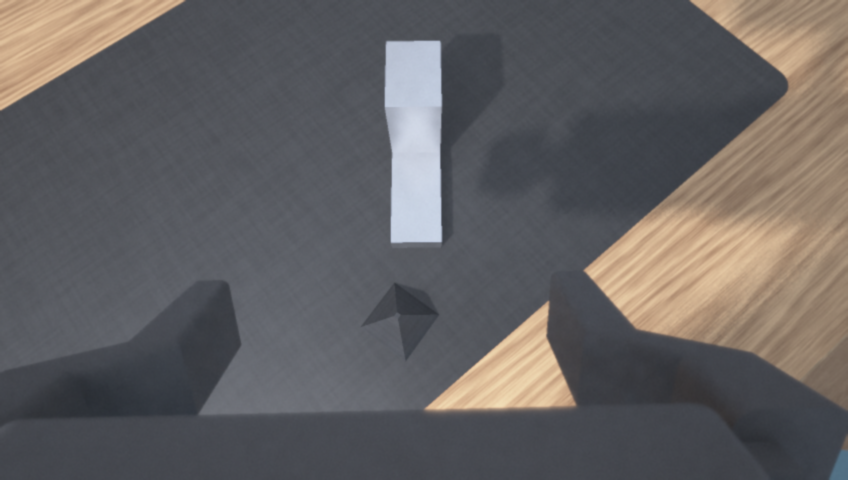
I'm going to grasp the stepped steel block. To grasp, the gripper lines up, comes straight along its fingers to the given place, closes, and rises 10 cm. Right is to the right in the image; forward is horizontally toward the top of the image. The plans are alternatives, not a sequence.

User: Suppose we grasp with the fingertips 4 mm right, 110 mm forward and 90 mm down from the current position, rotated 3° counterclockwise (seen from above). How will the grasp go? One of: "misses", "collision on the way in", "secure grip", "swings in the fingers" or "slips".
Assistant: secure grip

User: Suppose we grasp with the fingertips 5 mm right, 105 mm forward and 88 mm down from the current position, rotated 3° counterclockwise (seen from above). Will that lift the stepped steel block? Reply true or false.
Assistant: false

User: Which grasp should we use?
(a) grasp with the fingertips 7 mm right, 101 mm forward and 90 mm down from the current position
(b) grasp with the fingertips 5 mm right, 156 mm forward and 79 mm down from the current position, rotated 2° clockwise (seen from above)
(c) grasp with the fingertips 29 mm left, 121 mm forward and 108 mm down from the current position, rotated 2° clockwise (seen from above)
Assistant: (b)
